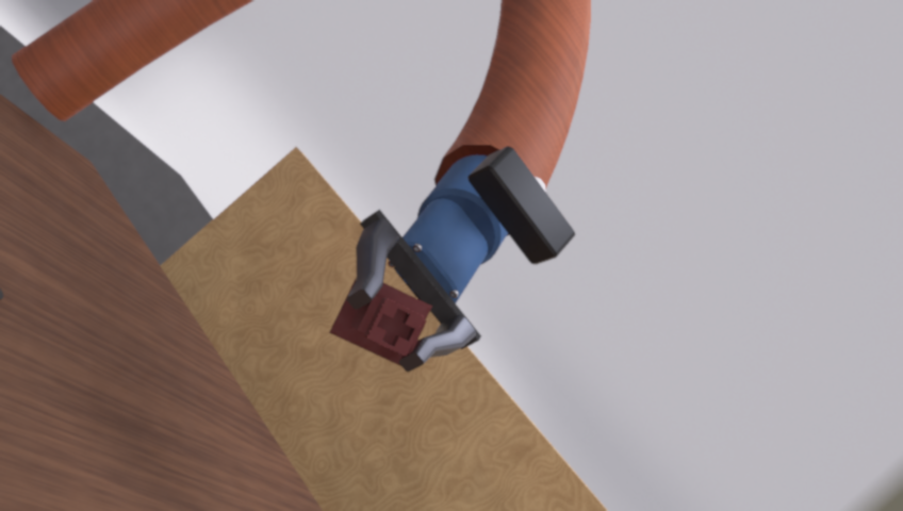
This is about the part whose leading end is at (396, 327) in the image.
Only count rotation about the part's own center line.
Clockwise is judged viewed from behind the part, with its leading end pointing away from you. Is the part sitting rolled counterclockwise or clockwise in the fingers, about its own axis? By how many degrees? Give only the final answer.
Clockwise, 24 deg
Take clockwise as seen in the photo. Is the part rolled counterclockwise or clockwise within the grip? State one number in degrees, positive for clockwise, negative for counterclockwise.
-24
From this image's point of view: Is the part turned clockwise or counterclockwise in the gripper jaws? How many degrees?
Counterclockwise, 24 deg
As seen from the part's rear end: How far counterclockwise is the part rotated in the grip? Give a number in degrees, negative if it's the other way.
-24
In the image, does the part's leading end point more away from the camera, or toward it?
Toward
